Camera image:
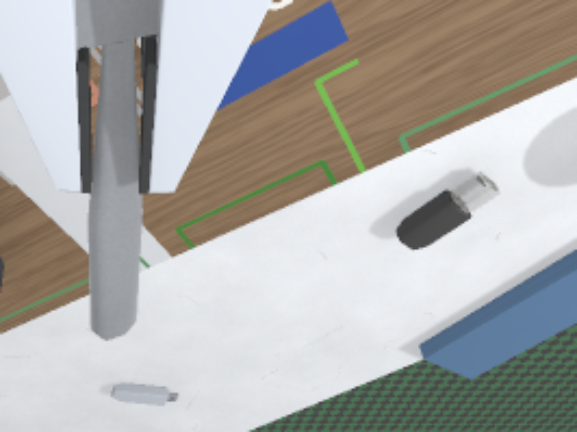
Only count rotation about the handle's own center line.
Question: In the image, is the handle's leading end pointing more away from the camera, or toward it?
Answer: Away

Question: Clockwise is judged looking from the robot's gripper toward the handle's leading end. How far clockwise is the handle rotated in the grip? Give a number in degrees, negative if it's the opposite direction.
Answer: -25
